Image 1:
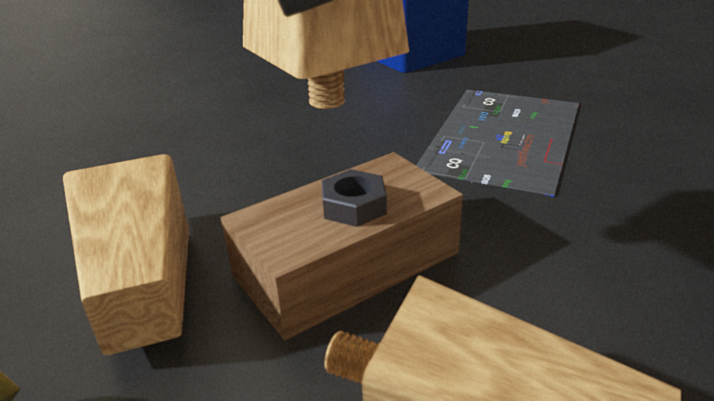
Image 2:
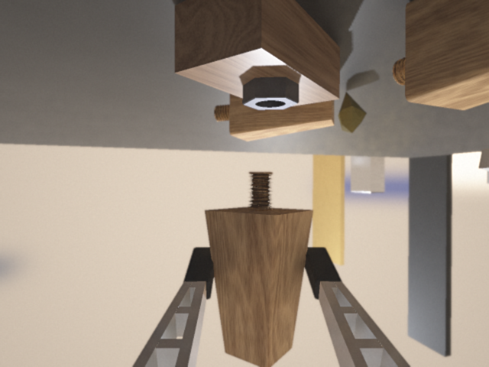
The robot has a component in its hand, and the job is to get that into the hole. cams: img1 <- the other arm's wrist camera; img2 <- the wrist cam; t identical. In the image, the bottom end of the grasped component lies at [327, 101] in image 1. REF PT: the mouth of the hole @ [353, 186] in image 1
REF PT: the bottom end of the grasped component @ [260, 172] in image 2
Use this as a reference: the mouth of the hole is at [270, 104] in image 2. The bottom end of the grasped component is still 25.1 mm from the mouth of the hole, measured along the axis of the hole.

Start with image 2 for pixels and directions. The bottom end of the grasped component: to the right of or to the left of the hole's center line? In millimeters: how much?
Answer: 3.6 mm left
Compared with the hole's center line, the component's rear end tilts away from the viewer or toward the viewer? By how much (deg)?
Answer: 1° toward
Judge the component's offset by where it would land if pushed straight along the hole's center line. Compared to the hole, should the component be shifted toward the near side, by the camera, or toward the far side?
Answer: Toward the near side, 5.9 mm.
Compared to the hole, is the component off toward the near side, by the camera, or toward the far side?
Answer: Toward the far side, 5.9 mm.
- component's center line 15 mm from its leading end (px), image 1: [324, 47]
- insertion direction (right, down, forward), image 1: [0.04, 0.84, 0.55]
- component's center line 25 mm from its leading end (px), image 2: [260, 235]
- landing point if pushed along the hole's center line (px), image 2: [260, 107]
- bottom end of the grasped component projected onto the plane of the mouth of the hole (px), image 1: [332, 181]
